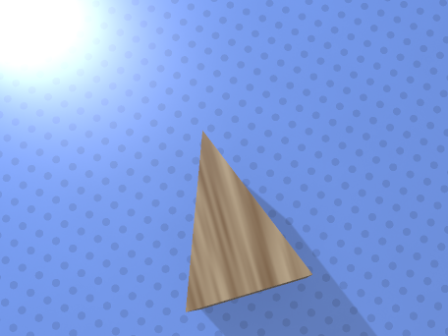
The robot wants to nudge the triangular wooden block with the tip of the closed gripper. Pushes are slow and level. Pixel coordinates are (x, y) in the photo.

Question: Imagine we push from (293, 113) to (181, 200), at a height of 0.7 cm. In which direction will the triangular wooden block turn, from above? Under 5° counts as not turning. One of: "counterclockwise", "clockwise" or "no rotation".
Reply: counterclockwise
